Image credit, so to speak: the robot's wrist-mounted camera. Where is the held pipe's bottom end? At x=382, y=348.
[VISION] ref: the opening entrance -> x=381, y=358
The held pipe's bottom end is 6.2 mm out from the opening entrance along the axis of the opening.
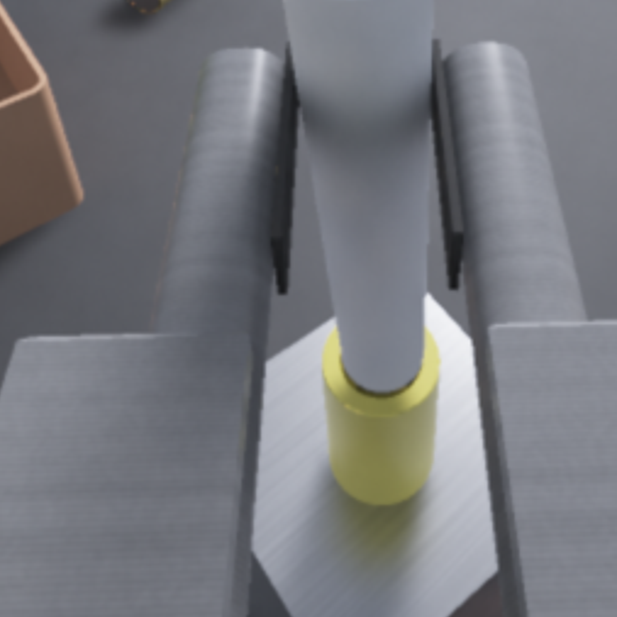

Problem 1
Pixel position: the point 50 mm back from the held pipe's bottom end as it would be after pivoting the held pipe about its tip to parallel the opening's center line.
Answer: x=382, y=205
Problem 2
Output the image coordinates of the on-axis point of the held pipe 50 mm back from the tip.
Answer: x=375, y=246
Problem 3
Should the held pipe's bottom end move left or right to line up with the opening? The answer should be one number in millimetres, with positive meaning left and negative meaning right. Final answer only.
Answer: 0.4
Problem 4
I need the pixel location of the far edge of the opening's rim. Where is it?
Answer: x=381, y=320
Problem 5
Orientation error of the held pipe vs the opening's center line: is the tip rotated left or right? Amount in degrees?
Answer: right, 1.5°
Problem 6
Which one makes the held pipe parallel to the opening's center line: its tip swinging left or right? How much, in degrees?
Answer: left, 1.5°
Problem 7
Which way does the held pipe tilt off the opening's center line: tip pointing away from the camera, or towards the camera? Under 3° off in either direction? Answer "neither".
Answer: away
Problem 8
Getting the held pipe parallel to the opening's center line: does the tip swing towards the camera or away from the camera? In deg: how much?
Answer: towards, 10.2°
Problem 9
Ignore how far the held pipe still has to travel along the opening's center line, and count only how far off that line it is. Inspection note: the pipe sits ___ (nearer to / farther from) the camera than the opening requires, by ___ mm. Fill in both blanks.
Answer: Nearer to, 1.1 mm
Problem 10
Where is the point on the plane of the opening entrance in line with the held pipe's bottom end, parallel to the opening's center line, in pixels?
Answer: x=382, y=362
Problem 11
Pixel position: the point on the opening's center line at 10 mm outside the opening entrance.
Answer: x=381, y=334
